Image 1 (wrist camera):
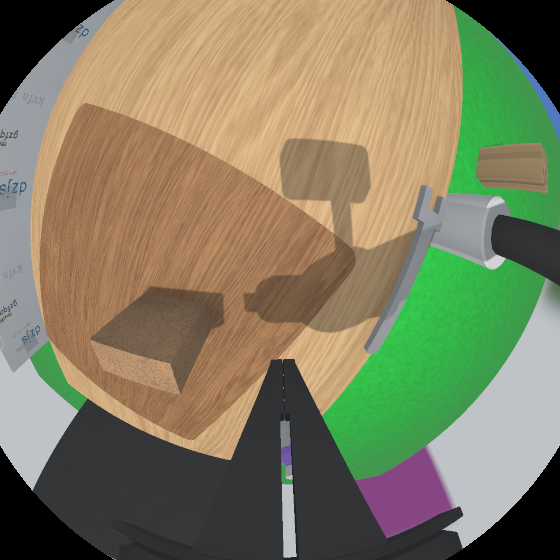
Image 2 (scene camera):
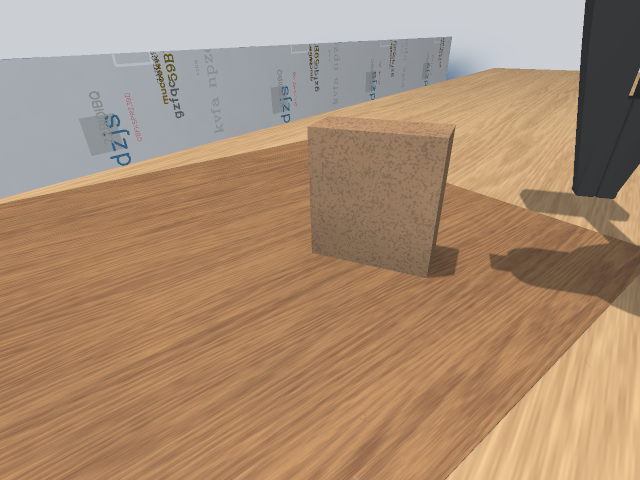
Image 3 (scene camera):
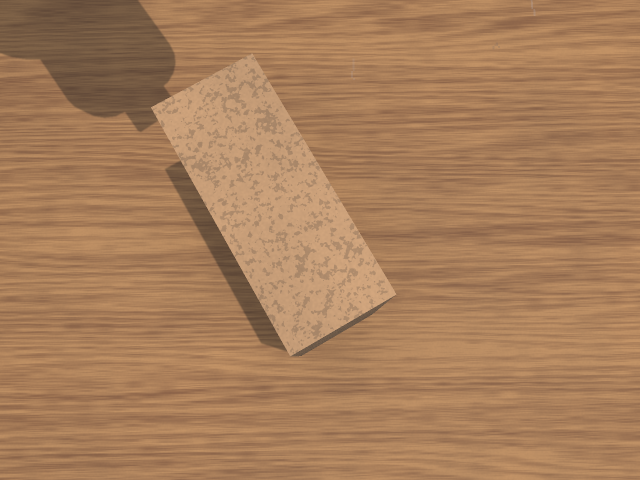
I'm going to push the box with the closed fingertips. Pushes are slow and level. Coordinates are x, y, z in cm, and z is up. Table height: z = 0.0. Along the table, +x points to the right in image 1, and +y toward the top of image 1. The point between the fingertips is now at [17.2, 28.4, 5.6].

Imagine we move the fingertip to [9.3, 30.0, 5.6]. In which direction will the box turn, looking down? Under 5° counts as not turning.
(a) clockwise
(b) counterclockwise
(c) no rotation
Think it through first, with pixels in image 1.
The push goes from [282, 363] to [169, 340].
In image 1, it goes mostly left.
The center of mass is at [155, 335]. Projected to the push's height, it's at [146, 346].
The push's line passes above the center of mass.
Pushing left, above the center of mass, turns it counterclockwise.
Answer: b

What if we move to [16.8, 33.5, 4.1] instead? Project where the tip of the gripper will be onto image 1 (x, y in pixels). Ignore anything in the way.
[276, 285]

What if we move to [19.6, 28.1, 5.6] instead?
[317, 365]

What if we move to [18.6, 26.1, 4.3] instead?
[299, 371]

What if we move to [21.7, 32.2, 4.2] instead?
[349, 303]

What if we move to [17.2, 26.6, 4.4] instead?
[282, 369]

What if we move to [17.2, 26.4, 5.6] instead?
[282, 382]
